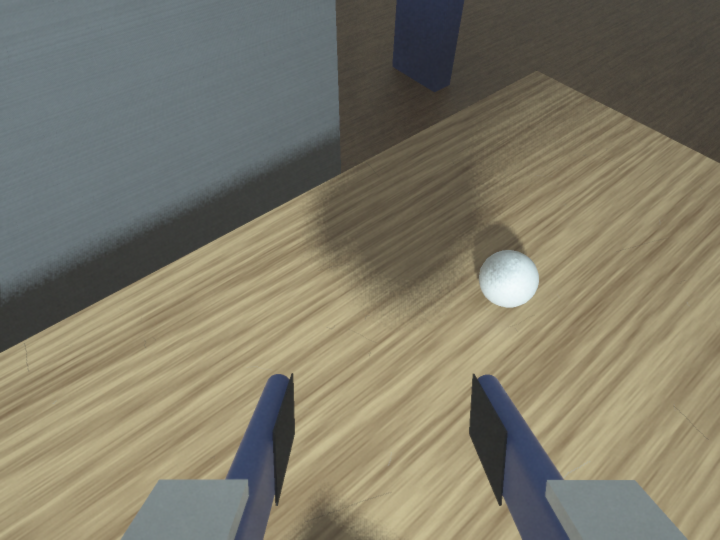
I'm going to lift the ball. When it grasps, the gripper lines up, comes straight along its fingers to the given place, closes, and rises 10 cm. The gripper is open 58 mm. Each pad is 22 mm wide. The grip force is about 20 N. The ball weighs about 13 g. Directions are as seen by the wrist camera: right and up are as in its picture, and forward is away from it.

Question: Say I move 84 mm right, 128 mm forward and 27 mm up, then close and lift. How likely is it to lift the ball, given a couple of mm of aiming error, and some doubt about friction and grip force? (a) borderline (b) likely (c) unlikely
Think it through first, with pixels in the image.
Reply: Open fingertips: (462, 297) and (557, 297)
Their height above the table: 12 mm
Way in: clear.
The fingers overlap it by 13 mm from their tips.
Width at the pads: 32 mm
Once gripped, the pads press on it about 20° from head-on.
Weight: about 13 g
Center of mass: (508, 278)
The pads can hold that.
Answer: b

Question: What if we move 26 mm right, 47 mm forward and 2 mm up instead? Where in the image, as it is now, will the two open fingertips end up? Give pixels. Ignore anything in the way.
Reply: (370, 366) and (504, 367)

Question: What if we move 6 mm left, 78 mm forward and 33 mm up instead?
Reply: (305, 292) and (421, 292)

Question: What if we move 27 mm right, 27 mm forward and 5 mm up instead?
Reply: (374, 369) and (524, 370)

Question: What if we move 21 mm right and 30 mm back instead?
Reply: (357, 437) and (577, 437)

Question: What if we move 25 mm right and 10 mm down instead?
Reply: (371, 435) and (547, 435)

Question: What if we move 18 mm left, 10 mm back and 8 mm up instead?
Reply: (229, 387) and (418, 387)
